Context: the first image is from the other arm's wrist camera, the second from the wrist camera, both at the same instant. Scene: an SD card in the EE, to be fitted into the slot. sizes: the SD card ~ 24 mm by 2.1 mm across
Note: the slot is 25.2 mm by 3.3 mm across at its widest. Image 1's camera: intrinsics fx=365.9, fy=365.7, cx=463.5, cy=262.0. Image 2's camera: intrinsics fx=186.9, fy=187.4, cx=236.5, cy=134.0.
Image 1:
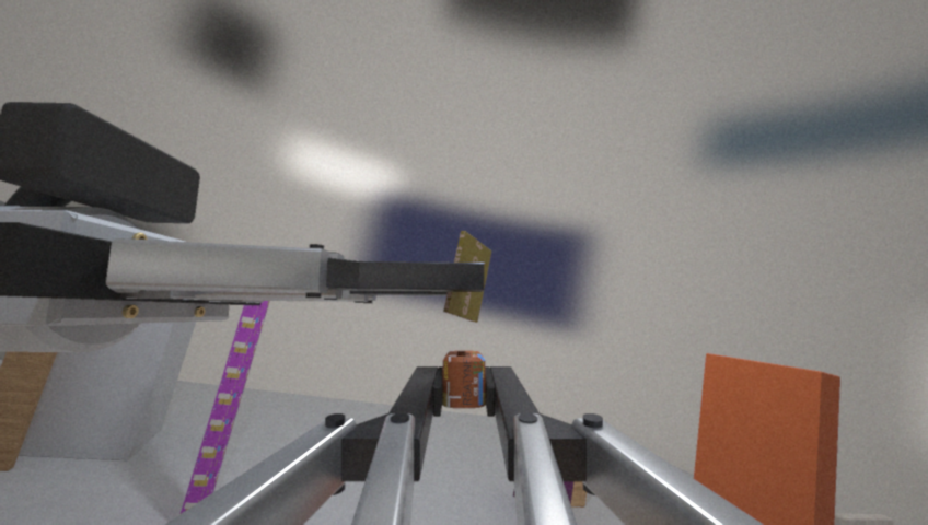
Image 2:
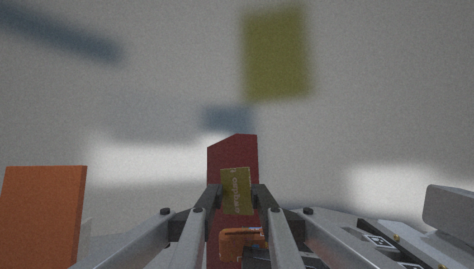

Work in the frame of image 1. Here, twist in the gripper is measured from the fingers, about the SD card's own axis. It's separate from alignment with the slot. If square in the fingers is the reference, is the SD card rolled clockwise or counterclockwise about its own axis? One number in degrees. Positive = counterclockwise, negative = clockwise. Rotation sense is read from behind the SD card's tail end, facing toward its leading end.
-31

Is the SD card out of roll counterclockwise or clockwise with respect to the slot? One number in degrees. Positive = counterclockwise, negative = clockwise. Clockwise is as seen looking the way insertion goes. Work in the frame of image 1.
-30

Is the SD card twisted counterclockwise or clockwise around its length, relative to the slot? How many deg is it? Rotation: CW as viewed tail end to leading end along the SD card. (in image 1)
30° clockwise

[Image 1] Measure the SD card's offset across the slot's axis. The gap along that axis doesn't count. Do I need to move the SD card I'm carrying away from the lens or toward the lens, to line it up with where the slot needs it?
I need to move it toward the lens.

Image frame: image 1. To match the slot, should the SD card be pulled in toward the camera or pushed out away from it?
Pulled in
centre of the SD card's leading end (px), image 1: (461, 317)
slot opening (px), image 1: (461, 353)
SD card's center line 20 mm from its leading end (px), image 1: (471, 269)
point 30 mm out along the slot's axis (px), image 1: (461, 275)
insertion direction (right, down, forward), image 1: [0.00, 0.99, -0.17]
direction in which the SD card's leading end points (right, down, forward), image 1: [-0.20, 0.95, -0.22]
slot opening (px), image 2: (242, 233)
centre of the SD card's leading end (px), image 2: (238, 214)
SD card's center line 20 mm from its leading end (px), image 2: (235, 185)
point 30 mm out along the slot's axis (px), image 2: (241, 190)
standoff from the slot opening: 13.6 mm
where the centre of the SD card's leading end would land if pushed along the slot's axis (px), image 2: (238, 233)
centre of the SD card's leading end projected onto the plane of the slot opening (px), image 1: (461, 352)
